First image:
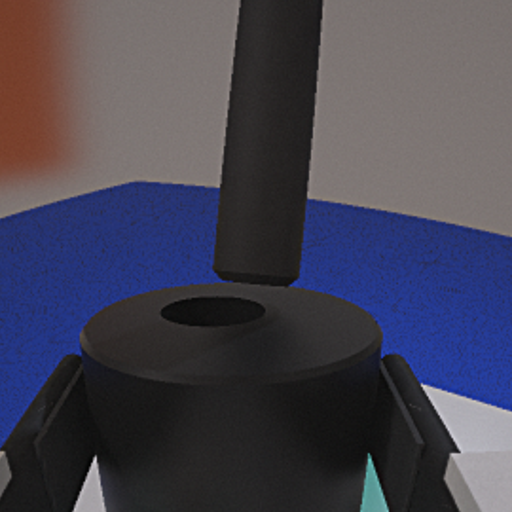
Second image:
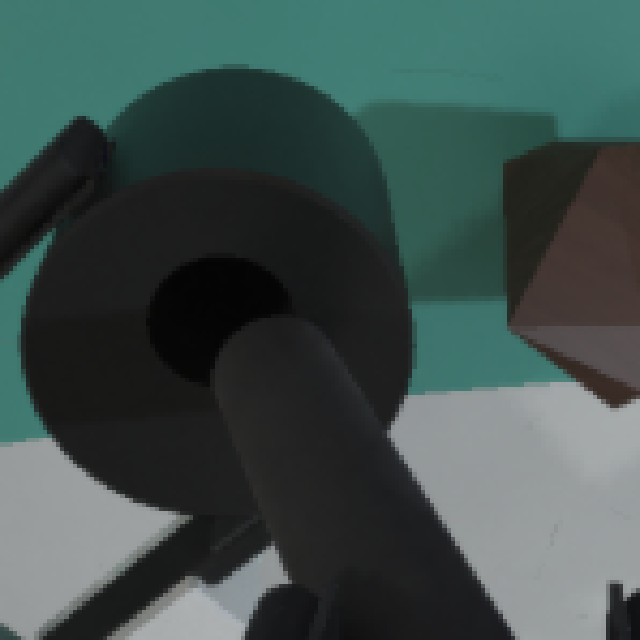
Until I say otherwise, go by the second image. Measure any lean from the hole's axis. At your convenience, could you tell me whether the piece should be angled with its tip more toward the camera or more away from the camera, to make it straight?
Toward
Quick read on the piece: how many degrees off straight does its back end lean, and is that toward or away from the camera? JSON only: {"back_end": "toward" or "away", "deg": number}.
{"back_end": "toward", "deg": 5}
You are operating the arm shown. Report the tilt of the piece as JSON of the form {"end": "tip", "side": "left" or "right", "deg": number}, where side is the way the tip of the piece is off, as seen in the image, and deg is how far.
{"end": "tip", "side": "left", "deg": 12}
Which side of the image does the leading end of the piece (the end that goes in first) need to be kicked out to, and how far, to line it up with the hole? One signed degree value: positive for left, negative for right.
-12°
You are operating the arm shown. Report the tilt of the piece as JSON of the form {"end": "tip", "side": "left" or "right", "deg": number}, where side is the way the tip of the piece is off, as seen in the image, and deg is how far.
{"end": "tip", "side": "left", "deg": 12}
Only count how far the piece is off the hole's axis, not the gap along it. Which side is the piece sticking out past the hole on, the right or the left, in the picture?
right
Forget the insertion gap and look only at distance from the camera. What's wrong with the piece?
Too far from the camera.
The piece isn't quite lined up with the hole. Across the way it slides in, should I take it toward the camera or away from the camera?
toward
